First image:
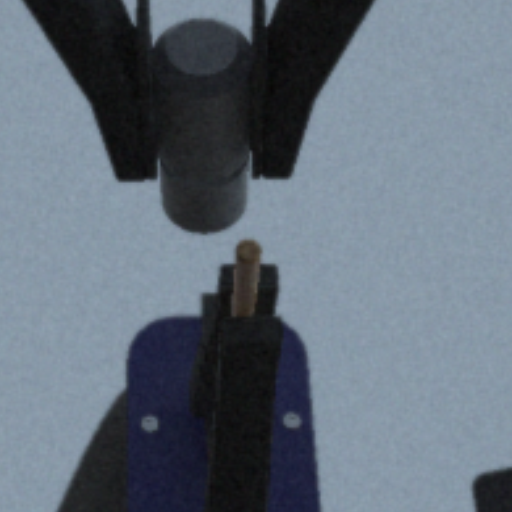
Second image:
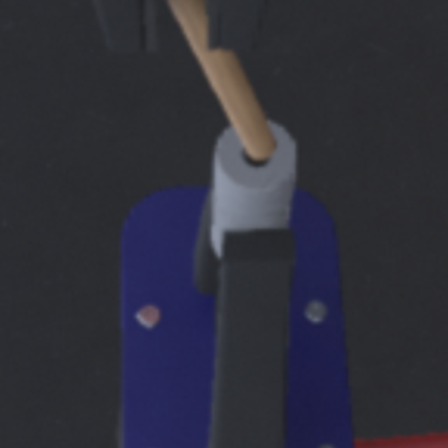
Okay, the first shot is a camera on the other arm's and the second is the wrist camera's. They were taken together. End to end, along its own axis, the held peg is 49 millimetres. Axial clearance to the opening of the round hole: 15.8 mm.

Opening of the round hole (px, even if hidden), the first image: (204, 198)
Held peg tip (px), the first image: (248, 250)
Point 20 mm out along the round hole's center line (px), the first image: (205, 265)
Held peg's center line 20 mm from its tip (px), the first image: (245, 280)
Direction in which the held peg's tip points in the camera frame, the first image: [0.00, -0.26, -0.96]
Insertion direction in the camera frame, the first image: [0.00, -0.51, -0.86]
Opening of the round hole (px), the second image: (256, 154)
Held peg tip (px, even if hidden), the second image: (262, 147)
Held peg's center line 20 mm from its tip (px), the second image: (229, 82)
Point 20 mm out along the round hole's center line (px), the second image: (263, 90)
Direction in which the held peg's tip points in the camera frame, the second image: [0.23, 0.44, 0.87]
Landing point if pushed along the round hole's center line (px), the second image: (257, 194)
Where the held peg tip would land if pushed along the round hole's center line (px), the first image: (251, 196)
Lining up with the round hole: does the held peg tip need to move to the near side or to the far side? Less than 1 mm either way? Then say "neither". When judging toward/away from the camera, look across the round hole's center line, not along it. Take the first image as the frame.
neither
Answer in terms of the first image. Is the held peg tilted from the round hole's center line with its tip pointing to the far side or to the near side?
Near side
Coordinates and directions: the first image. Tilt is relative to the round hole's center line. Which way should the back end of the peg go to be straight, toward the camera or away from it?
Toward the camera, by 15.0°.
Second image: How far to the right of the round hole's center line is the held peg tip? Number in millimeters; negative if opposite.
1
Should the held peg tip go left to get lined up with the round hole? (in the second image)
Yes
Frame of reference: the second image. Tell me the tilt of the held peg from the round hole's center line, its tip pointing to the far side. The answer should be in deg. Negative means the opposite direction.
2.5
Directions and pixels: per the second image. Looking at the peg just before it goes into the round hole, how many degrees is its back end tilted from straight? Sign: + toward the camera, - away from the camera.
+2.5°
